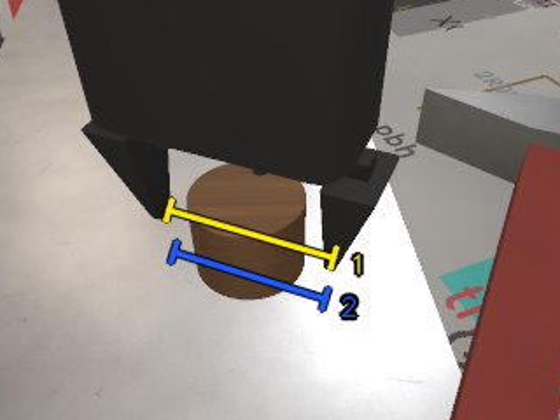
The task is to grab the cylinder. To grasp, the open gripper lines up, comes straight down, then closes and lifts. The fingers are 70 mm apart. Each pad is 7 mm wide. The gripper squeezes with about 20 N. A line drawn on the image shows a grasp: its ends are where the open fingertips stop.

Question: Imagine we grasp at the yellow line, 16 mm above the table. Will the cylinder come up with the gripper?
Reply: Yes.
